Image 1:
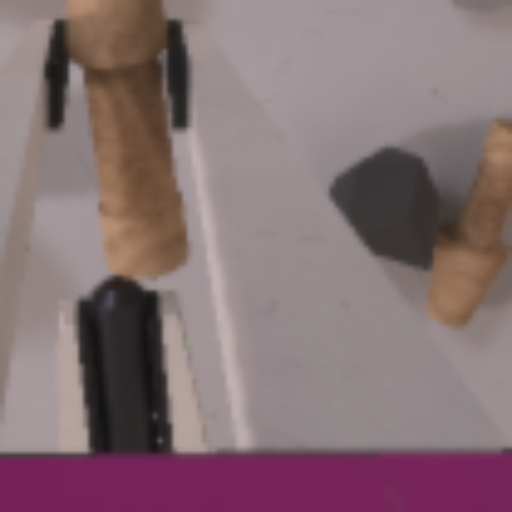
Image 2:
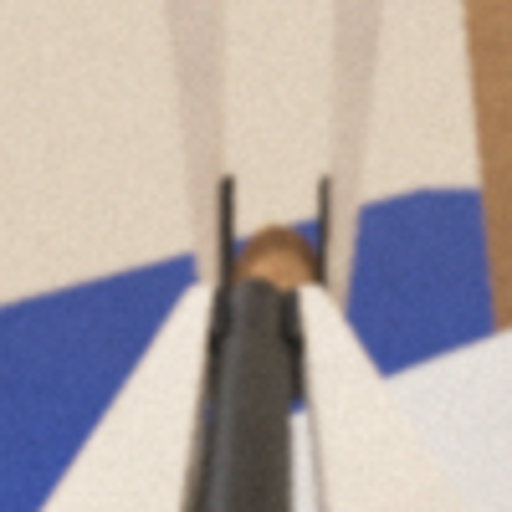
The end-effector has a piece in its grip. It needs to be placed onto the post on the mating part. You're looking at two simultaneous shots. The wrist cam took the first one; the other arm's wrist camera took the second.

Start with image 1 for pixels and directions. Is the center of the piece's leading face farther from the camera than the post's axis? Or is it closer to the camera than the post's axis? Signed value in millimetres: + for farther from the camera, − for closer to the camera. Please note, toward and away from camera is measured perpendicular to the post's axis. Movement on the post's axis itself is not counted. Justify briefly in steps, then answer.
Image 1: leading end at (148, 259), post at (117, 283)
Image 2: leading end at (289, 339), post at (257, 301)
Let g be the gap along the axis, d the offset away from image 1's camera, and s the offset to the right in image 1
s ≈ 5.1 mm
In image 1 it looks 3.3 mm out along the axis: 0.89 g + 0.46 d - 0.01 s = 3.3
In image 2 it looks -5.7 mm out along the axis: 0.26 g - 0.96 d + 0.04 s = -5.7
Solving: g = 0.5 mm, d = 6.3 mm
Final answer: 6.3
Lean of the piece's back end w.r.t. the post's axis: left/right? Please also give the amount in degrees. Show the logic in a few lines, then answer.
Leading end at (148, 259)
30 mm back along its center line: (124, 81)
If it were straight, that would be at (134, 80)
The difference has a component of 10.8 px left
At about 6.54 px/mm, that's 10.8 / 6.54 = 1.7 mm
Its back end leans asin(1.7 / 30) = 3° that way, so its leading end points right
Final answer: 3 deg left
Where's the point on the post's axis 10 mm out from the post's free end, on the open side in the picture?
(112, 223)
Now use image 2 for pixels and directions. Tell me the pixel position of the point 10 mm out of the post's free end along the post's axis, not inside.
(259, 284)
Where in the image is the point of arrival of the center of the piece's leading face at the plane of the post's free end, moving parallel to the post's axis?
(289, 340)
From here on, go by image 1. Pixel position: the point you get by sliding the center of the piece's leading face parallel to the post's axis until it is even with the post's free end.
(148, 262)
